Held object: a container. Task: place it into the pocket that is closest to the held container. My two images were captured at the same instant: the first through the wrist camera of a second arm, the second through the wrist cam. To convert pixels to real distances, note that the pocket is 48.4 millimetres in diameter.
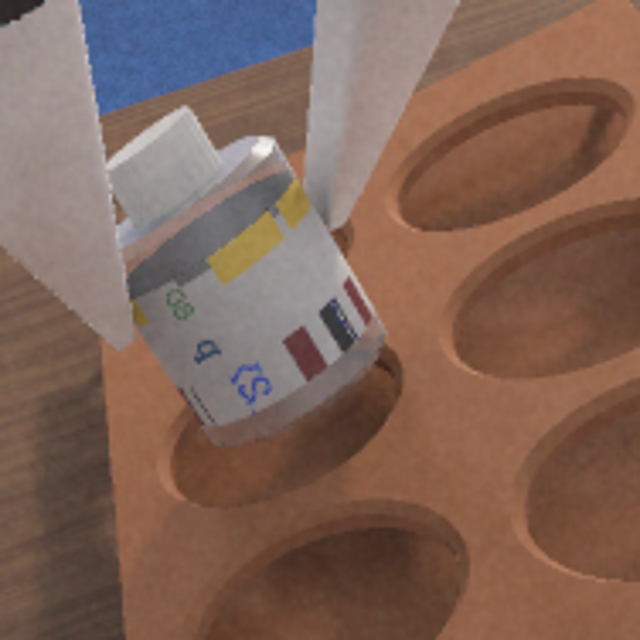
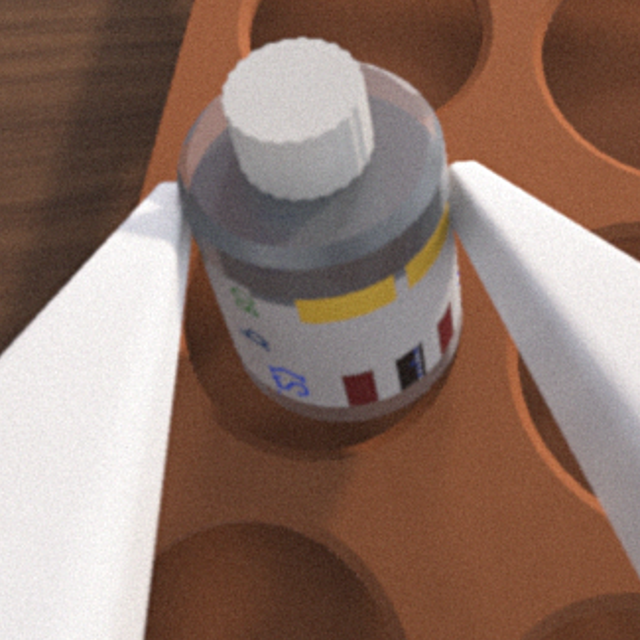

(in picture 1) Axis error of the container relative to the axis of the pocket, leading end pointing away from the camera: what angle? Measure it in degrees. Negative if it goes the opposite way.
-15

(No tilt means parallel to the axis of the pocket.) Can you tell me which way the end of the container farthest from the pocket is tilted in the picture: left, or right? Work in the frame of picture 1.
Left

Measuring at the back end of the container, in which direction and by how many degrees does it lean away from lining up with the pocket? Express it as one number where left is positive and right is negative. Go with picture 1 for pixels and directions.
+7°

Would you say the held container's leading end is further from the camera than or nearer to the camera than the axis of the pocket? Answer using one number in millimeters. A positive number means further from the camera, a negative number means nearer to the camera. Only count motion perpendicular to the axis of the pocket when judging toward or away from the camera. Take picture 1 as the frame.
-3
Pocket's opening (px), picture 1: (275, 418)
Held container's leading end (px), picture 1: (300, 392)
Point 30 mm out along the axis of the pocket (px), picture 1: (220, 299)
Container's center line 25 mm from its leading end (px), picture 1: (235, 287)
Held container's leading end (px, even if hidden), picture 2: (346, 319)
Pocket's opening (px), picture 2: (312, 305)
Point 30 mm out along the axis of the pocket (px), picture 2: (302, 248)
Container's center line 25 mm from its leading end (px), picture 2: (326, 233)
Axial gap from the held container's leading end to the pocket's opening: 5 mm
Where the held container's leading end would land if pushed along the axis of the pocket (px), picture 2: (347, 327)
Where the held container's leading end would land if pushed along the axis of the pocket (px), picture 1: (309, 412)
